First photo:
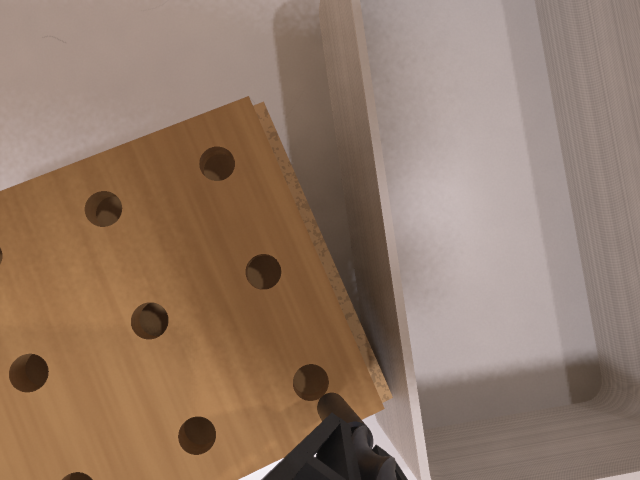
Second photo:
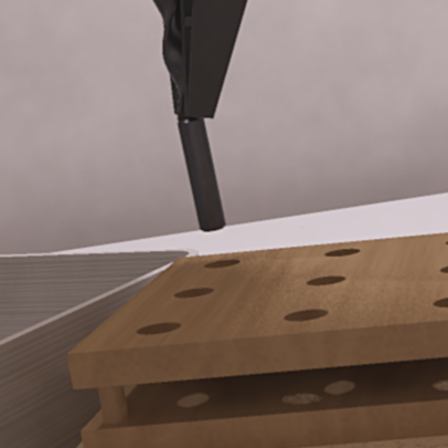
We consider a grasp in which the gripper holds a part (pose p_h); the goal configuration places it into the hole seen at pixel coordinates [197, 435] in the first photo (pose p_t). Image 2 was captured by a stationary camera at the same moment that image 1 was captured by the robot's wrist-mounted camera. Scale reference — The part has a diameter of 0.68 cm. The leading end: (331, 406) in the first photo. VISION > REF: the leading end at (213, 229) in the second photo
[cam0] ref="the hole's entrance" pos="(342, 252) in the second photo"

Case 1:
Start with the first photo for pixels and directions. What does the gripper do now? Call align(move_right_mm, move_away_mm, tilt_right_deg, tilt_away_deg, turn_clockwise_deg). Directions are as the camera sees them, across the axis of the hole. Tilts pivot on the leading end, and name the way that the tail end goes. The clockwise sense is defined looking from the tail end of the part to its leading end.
align(-31.1, 11.8, -2, 3, 0)
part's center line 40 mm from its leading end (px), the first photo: (370, 464)
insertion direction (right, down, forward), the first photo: [-0.09, 0.09, 0.99]
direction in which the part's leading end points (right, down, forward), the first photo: [-0.13, 0.14, 0.98]
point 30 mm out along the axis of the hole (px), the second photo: (327, 133)
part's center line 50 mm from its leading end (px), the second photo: (171, 31)
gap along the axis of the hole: 0.0080 m
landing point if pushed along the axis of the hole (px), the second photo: (218, 260)
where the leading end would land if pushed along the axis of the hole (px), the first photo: (327, 398)

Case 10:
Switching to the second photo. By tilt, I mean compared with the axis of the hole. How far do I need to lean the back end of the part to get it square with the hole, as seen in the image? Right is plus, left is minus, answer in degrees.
3°

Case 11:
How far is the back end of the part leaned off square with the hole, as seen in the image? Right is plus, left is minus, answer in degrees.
-3°
